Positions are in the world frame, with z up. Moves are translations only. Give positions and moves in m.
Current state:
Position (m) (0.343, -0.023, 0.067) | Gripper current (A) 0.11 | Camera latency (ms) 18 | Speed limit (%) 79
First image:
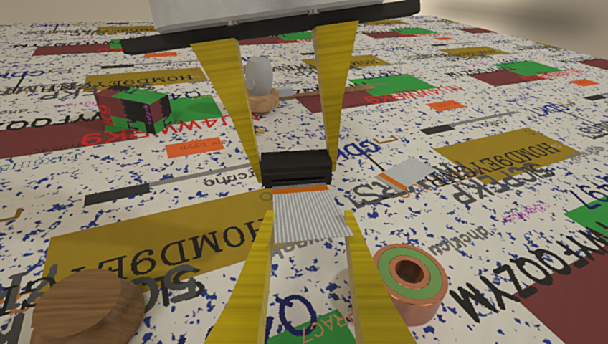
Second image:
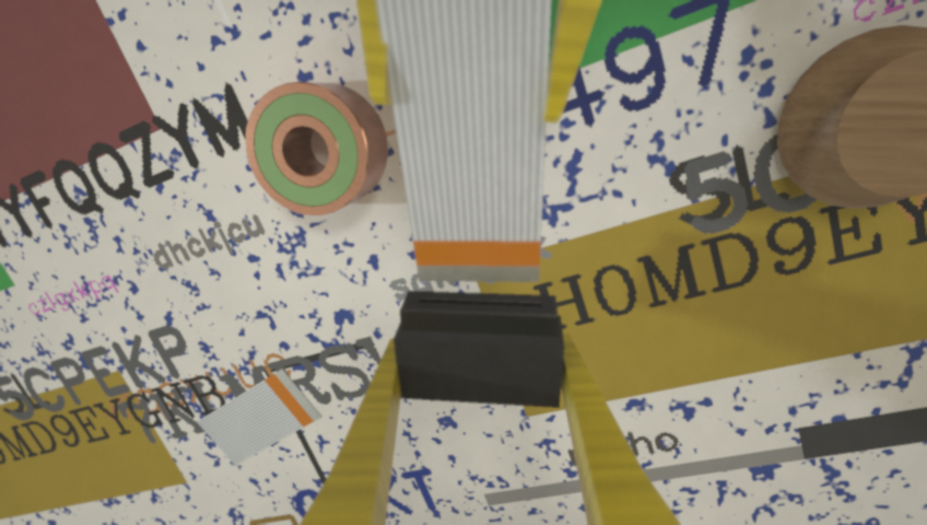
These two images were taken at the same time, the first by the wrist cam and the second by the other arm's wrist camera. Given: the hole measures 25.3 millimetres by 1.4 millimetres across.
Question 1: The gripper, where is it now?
(0.343, -0.023, 0.067)

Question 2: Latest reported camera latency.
18 ms
